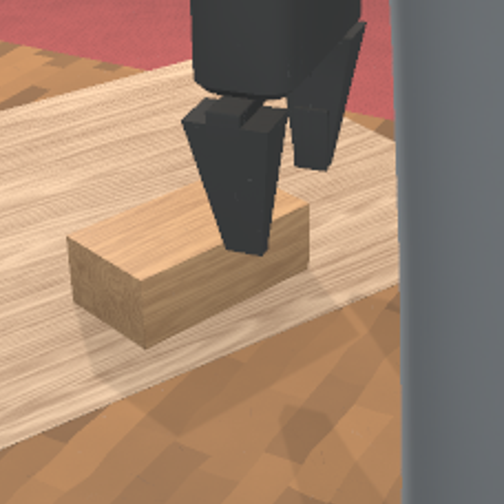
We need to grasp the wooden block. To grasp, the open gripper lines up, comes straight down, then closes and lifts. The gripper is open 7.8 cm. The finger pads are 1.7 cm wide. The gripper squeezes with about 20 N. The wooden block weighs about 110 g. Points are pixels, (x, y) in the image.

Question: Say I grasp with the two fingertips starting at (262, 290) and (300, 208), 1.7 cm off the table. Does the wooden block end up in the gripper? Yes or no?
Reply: No
